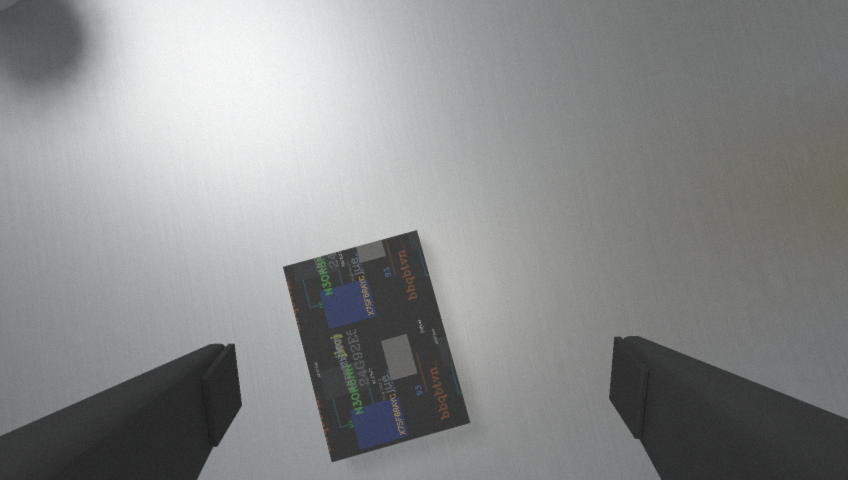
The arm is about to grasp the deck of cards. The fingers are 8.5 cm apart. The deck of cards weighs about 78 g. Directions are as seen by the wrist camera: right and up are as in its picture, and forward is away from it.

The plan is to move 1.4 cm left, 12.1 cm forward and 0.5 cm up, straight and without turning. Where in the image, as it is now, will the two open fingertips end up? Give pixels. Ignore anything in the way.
(302, 294) and (485, 291)

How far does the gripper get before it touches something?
About 10.9 cm
